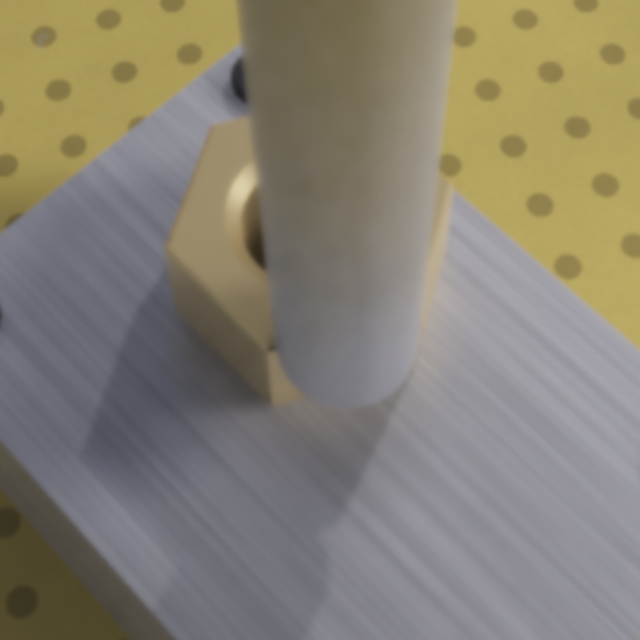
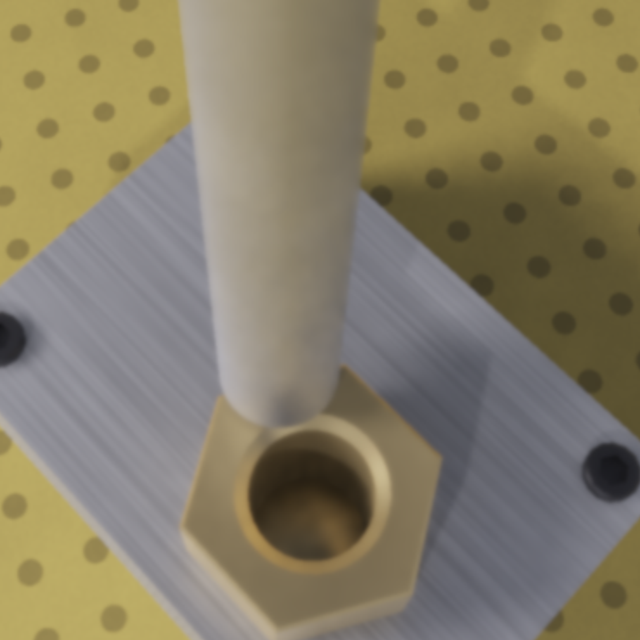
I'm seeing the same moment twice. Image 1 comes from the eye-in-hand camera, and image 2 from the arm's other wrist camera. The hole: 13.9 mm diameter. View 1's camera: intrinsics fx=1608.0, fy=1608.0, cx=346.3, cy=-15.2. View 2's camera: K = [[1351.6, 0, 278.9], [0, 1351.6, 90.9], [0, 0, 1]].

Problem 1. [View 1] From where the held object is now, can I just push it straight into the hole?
Not yet. Tilt the held object's back end 4° to the far side, pivoting on its lower end. Move the held object 0.0032 m left and 0.0131 m to the far side. Then slide it straight in.
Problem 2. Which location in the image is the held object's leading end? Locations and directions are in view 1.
(346, 338)
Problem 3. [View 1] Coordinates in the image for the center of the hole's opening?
(310, 214)
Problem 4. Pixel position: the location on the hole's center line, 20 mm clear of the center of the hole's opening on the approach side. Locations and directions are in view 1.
(306, 107)
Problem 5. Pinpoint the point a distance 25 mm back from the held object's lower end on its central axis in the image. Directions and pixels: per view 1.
(346, 230)
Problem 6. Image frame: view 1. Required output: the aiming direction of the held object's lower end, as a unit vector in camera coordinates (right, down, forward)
[0.00, 0.53, 0.85]
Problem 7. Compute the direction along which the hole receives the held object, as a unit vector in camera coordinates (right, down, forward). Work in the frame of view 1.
[0.00, 0.58, 0.81]
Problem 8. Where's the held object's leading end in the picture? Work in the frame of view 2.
(279, 369)
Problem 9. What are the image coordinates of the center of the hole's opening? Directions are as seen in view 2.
(312, 491)
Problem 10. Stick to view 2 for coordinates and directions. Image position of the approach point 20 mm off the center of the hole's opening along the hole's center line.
(316, 448)
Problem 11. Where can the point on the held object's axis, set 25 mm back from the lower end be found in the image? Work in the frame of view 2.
(279, 277)
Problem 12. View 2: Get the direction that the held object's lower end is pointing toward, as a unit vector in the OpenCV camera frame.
[0.00, 0.53, 0.85]
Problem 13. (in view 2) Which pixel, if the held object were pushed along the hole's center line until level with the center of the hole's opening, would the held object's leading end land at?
(279, 371)
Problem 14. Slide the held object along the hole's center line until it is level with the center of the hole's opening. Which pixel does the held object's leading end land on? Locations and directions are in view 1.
(346, 340)
